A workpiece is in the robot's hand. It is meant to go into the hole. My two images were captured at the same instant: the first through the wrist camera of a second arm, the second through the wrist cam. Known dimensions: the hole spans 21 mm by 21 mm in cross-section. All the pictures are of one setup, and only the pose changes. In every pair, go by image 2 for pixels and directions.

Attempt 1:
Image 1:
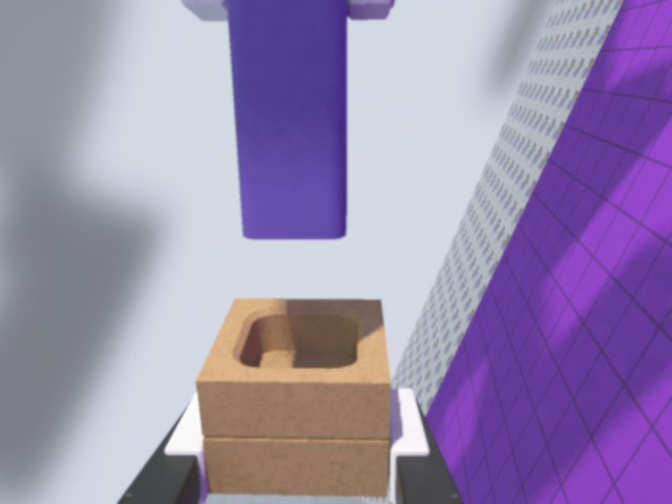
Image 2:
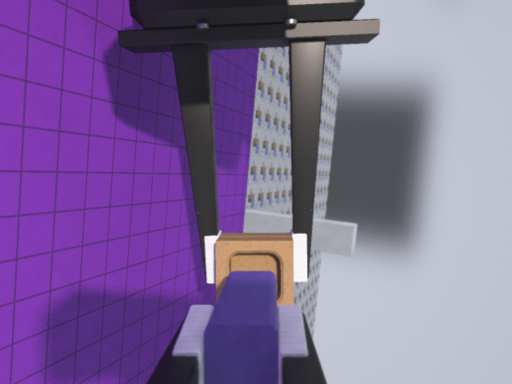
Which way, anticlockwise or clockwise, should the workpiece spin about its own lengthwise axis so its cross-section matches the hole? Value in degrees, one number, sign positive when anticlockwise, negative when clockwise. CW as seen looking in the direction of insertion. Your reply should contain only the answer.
0

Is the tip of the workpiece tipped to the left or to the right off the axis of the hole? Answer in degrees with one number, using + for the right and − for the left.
0

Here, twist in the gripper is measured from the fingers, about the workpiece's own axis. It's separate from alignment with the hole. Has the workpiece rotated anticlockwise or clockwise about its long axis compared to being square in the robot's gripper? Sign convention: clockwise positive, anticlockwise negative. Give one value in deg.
0

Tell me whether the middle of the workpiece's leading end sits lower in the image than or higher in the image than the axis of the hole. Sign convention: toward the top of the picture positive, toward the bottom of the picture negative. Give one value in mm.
0.0

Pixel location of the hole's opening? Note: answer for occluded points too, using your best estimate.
(254,279)

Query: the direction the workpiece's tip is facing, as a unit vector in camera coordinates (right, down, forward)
[0.04, -0.04, 1.00]

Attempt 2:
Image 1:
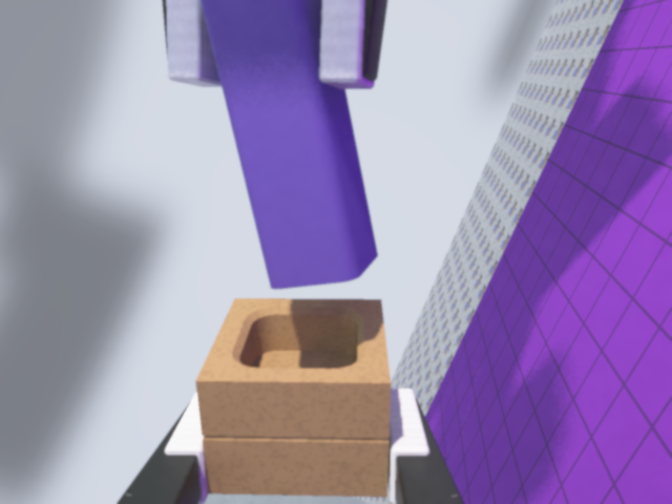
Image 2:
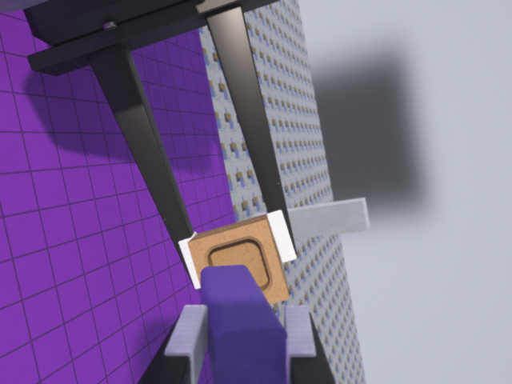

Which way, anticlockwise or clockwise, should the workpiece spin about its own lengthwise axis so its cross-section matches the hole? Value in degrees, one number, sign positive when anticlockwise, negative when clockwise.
16

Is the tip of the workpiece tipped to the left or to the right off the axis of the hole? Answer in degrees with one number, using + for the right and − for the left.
-13

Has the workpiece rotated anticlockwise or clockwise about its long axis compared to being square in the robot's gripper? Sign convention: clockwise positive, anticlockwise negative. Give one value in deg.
0

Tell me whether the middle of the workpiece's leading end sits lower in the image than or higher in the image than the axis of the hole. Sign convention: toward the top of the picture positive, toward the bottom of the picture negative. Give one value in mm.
-3.9

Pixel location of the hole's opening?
(238,270)

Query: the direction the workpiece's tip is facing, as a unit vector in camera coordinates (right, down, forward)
[-0.19, -0.10, 0.98]

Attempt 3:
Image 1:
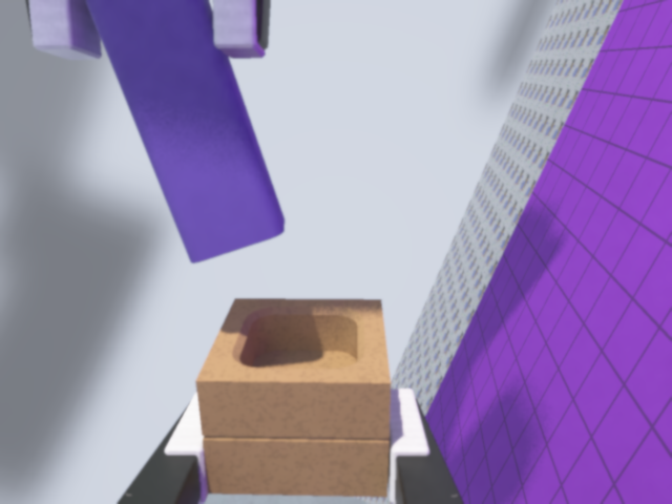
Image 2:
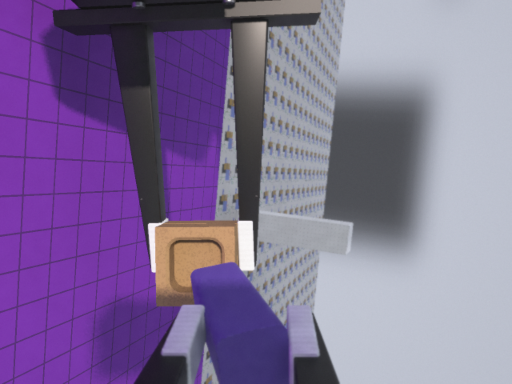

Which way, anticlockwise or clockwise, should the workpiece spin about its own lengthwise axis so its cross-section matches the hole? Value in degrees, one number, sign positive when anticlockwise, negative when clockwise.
-7

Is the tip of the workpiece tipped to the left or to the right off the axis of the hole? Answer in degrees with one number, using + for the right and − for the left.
-17

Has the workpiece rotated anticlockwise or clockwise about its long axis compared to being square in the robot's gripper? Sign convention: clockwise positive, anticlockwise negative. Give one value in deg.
-7

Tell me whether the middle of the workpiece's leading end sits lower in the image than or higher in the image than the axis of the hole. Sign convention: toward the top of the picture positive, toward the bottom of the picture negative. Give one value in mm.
-3.7

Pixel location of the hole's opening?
(195,266)

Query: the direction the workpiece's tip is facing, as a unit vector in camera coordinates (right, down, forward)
[-0.26, -0.11, 0.96]

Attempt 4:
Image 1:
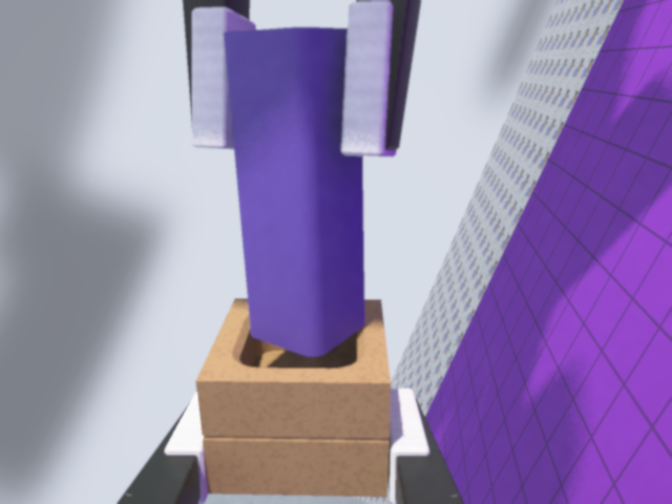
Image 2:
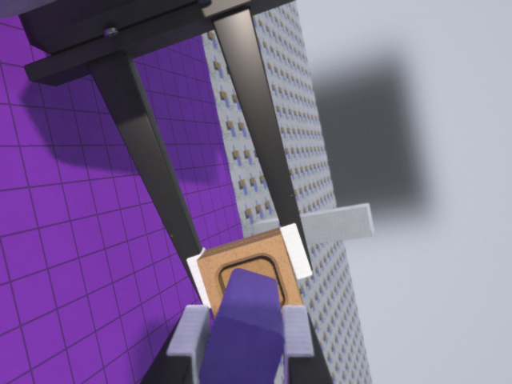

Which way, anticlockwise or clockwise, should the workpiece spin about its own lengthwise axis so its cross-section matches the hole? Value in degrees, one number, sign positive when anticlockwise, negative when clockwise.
34

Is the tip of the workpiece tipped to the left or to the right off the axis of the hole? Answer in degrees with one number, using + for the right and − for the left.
-1

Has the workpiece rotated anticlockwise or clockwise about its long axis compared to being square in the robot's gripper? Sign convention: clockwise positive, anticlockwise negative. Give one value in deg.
17

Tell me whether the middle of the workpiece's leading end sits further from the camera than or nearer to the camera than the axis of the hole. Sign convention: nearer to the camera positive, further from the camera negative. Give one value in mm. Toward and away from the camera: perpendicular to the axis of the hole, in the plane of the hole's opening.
-2.1

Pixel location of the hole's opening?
(251,289)

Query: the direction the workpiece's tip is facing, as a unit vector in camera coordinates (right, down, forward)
[0.02, -0.03, 1.00]
